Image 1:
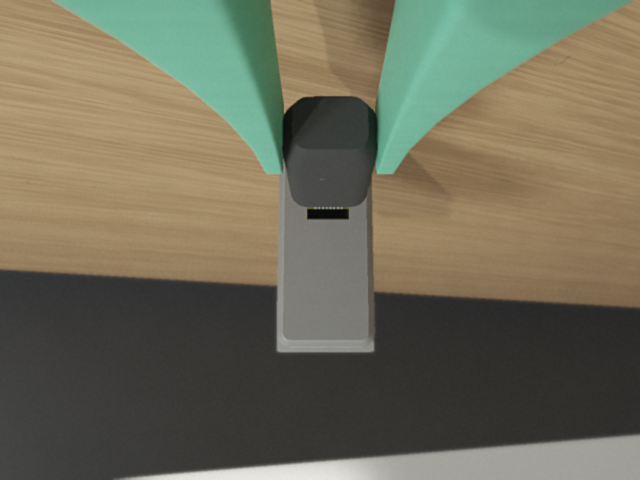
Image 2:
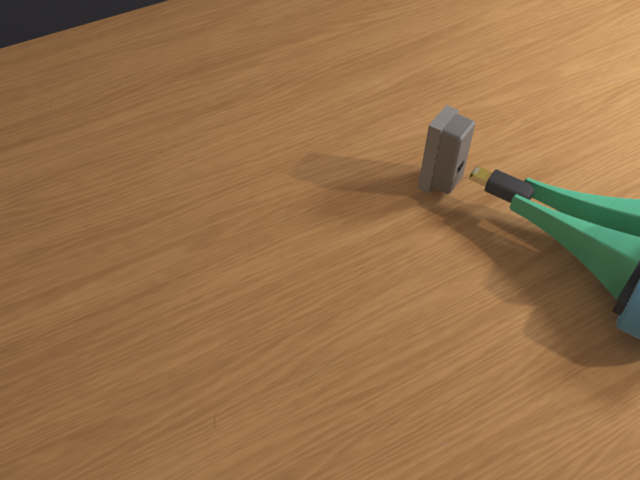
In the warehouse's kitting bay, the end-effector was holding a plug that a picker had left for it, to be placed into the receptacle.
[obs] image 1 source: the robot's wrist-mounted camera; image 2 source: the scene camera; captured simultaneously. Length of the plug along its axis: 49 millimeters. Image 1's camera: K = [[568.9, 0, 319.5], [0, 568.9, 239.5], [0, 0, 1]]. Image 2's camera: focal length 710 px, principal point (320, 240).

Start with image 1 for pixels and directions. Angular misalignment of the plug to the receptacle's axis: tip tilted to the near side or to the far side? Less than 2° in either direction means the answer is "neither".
neither
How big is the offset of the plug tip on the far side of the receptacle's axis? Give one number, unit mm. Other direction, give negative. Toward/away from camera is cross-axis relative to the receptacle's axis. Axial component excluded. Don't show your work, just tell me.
0
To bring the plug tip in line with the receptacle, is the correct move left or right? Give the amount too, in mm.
0 mm
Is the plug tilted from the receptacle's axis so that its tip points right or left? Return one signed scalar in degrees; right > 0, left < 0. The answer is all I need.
+0.3
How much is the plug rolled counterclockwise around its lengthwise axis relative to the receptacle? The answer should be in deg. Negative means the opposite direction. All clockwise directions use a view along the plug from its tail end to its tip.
0.0
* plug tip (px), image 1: (328, 197)
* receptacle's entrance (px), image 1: (328, 207)
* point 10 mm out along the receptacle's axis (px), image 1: (328, 198)
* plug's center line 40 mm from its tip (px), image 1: (329, 141)
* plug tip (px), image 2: (472, 172)
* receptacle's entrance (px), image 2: (460, 166)
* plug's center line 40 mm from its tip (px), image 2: (519, 193)
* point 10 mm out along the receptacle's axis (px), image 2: (471, 171)
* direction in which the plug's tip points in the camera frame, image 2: [-0.83, -0.44, 0.34]
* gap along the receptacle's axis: 11 mm
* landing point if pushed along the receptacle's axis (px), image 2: (460, 166)
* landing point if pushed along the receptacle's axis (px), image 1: (328, 208)
